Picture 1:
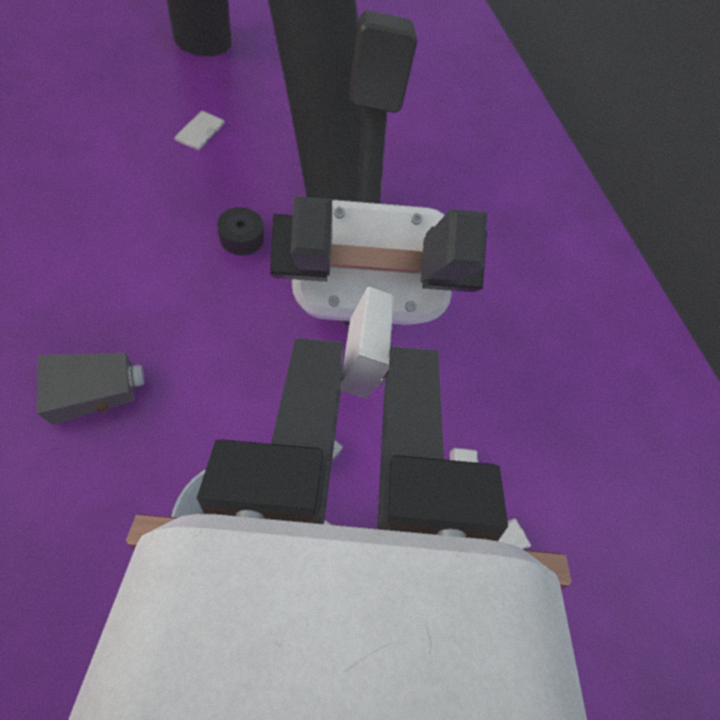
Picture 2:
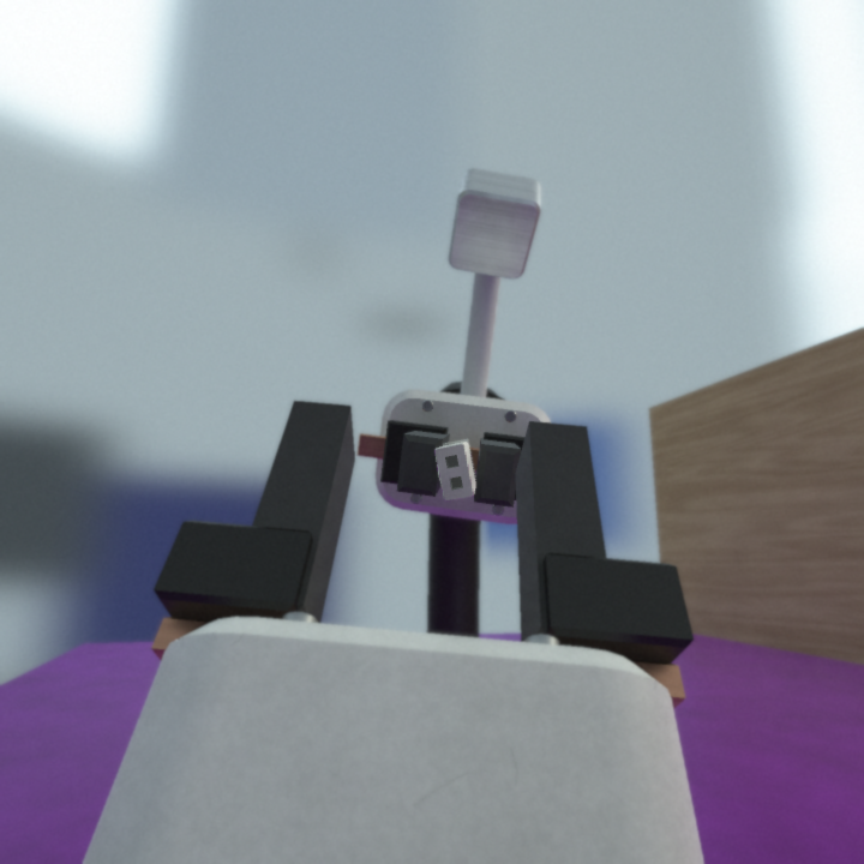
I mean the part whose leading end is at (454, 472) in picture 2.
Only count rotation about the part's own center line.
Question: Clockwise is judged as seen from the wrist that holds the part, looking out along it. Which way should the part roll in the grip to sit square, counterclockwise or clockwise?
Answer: counterclockwise
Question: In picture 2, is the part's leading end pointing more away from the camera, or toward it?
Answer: toward
